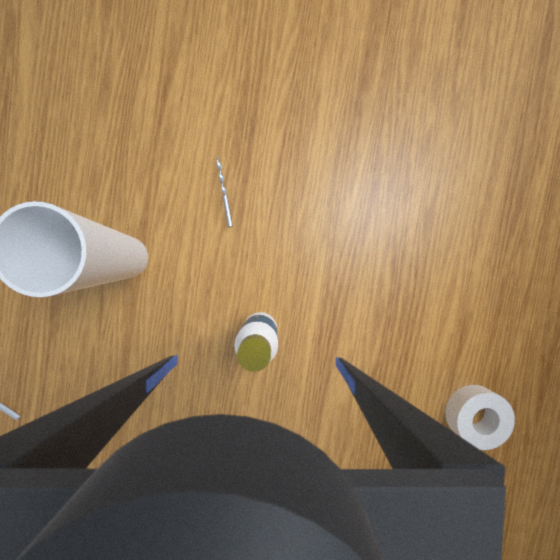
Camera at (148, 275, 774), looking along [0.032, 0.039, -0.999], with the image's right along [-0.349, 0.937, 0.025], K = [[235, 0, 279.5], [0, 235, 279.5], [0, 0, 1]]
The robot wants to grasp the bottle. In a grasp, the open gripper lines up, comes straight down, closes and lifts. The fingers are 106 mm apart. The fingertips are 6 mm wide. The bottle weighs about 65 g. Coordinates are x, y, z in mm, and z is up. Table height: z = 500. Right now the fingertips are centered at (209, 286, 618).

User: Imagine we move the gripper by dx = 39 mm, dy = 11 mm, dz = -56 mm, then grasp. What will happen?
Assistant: The fingers miss it, and close on air.
